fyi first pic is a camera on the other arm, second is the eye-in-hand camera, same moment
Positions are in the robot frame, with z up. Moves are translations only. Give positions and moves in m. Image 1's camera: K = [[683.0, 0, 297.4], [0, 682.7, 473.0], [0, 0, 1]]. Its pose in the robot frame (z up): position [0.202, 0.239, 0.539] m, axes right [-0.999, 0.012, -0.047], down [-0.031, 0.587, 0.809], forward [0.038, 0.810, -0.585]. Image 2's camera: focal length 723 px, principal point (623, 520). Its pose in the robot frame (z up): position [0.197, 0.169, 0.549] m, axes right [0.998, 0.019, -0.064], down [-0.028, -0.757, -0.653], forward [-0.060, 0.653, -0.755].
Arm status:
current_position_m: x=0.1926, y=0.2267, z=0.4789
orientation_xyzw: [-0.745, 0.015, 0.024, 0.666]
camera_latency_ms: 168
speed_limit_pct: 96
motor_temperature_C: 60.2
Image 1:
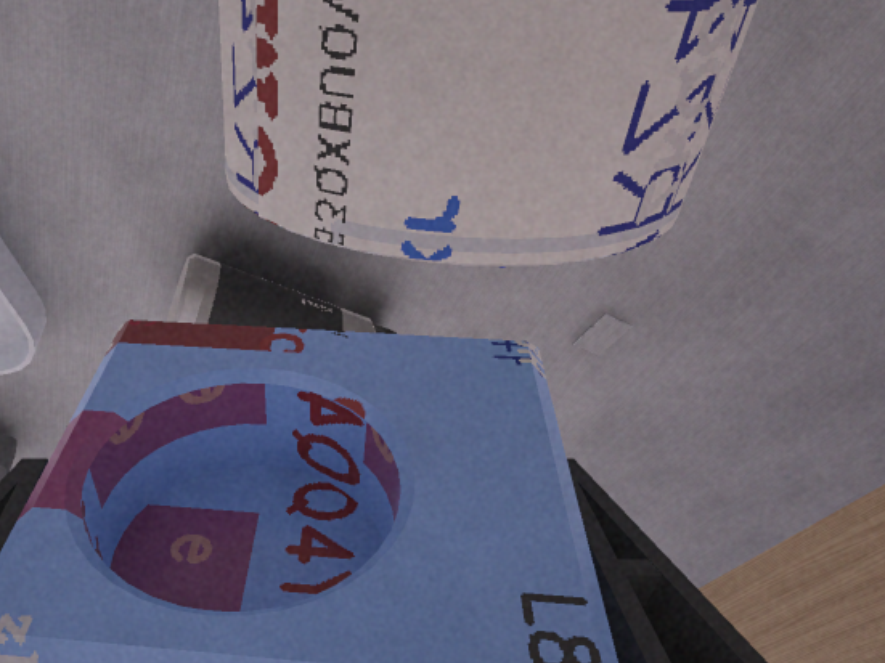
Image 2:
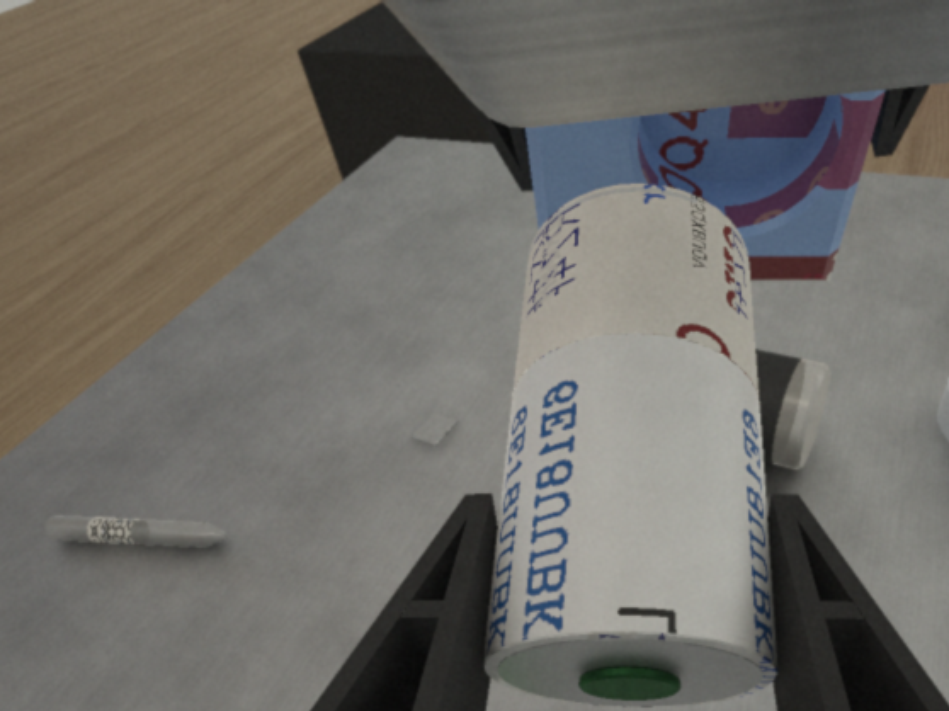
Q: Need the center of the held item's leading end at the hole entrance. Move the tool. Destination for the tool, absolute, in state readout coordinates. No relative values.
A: x=0.2100, y=0.2572, z=0.4844
